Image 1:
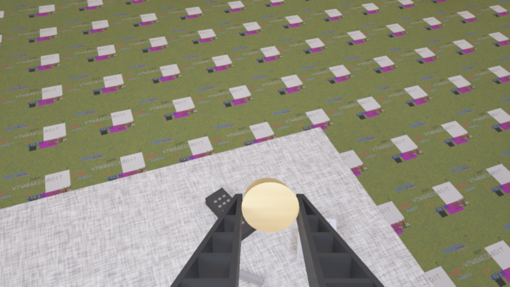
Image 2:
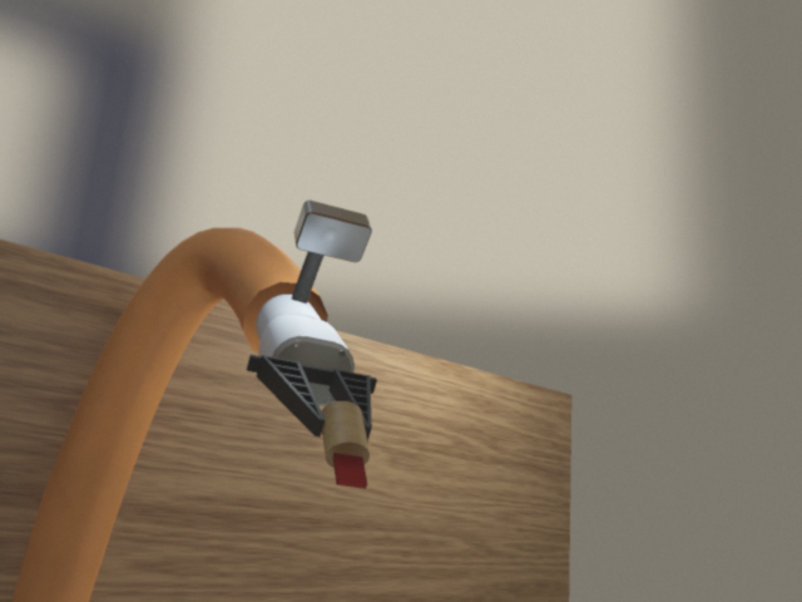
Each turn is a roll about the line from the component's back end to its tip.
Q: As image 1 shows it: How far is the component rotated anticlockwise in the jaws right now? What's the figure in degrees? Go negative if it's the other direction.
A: 0
